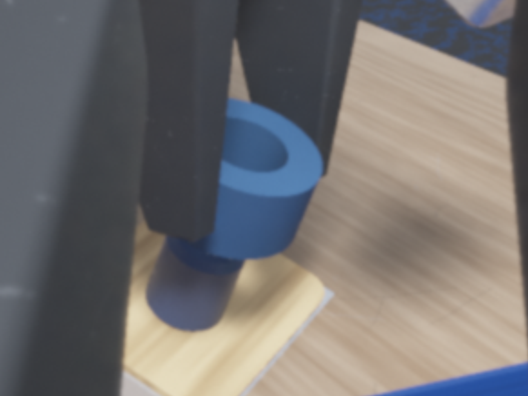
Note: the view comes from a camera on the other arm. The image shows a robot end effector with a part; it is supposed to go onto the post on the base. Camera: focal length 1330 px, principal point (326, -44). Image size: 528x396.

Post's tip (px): (209, 239)
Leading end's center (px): (221, 207)
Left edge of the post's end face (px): (177, 227)
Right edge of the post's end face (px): (241, 252)
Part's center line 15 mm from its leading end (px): (241, 156)
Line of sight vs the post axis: 54 degrees
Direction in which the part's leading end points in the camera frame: [-0.33, 0.86, 0.39]
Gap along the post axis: 1.0 cm
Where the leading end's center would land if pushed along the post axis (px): (208, 239)
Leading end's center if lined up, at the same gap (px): (222, 207)
